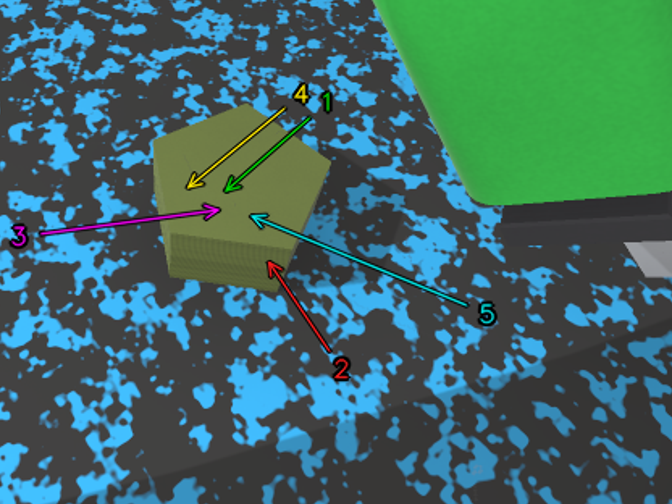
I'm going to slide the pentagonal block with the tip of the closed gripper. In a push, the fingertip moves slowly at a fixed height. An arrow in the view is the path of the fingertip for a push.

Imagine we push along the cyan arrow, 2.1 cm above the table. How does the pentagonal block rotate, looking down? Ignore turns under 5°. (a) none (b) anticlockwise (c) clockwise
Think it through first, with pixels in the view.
The push goes from (466, 305) to (252, 216).
In the view, it goes mostly left.
The center of mass is at (234, 199). Projected to the push's height, it's at (236, 185).
The push's line passes below the center of mass.
Pushing left, below the center of mass, turns it clockwise.
Answer: c
